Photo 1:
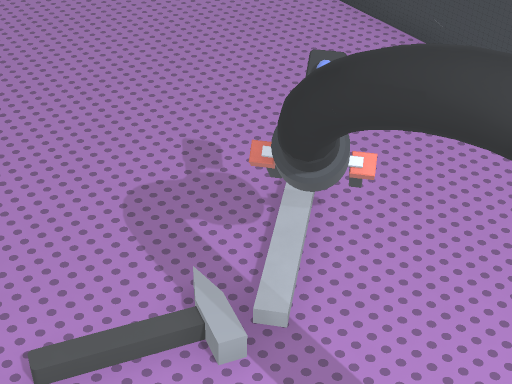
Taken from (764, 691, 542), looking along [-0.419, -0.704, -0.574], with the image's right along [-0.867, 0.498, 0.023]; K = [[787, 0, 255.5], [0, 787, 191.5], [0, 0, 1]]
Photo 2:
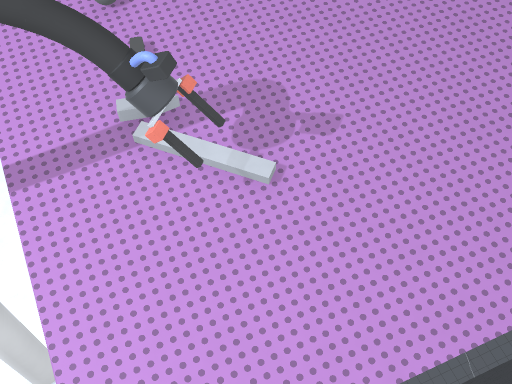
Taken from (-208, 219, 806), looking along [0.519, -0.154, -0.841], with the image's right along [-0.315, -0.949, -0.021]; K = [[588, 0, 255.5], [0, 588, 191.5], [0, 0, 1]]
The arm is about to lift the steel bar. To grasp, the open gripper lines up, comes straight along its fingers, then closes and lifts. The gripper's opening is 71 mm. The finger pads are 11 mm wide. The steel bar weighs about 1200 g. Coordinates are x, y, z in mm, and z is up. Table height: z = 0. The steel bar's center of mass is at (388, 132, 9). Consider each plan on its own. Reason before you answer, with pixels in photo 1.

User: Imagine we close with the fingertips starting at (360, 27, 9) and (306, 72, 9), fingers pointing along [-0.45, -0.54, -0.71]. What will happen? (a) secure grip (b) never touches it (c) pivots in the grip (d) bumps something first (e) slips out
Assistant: Open fingertips: (262, 184) and (321, 191)
Their height above the table: 9 mm
Way in: clear.
The fingers overlap it by 19 mm from their tips.
Width at the pads: 34 mm
Once gripped, the pads press on it head-on.
Weight: about 1200 g
Center of mass: (288, 239)
That's more twist than the pads can resist.
Answer: c

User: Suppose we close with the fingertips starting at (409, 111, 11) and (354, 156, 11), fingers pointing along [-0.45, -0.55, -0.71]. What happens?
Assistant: Open fingertips: (262, 232) and (327, 240)
Their height above the table: 11 mm
Way in: clear.
The fingers overlap it by 16 mm from their tips.
Width at the pads: 33 mm
Once gripped, the pads press on it head-on.
Weight: about 1200 g
Center of mass: (288, 239)
The pads can hold that.
Answer: It's held firmly, and lifts cleanly.
